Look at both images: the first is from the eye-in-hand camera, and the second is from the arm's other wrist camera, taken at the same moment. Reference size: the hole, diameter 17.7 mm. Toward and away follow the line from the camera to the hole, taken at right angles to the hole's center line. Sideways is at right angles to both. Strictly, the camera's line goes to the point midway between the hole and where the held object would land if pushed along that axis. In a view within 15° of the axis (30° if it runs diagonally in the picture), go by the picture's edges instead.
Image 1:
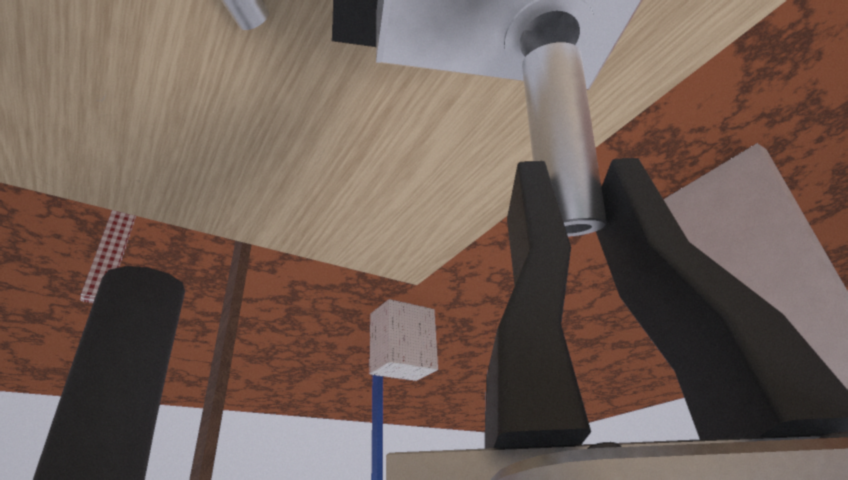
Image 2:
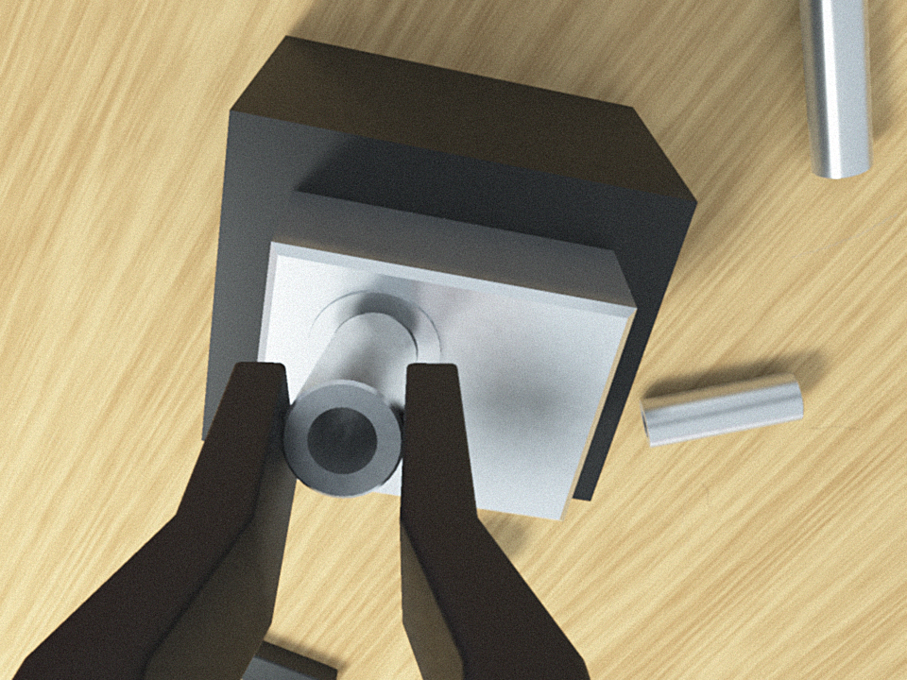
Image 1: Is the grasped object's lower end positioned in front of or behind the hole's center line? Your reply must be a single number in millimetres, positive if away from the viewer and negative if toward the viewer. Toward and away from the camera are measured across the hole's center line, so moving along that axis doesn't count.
+2.5
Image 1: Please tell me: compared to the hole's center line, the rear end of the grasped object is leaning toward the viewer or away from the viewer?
away
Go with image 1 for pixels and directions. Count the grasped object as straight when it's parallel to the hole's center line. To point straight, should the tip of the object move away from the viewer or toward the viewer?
away
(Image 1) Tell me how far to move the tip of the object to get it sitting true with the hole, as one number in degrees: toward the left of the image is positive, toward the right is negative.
7.2°
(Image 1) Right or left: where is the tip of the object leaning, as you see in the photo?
right
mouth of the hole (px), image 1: (549, 38)
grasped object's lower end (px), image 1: (551, 61)
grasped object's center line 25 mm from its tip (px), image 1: (561, 138)
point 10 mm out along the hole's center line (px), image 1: (556, 60)
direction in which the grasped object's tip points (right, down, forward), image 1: [-0.05, -0.97, 0.25]
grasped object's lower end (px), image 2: (372, 357)
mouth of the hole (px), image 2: (374, 351)
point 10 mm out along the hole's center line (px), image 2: (370, 378)
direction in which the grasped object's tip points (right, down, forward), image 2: [-0.01, -0.20, 0.98]
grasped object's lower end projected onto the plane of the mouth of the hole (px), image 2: (374, 339)
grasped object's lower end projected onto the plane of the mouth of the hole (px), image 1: (546, 46)
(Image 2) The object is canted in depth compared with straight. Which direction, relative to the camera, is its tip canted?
Away from the camera
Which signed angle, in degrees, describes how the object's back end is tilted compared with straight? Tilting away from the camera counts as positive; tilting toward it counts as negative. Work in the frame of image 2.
-17.5°
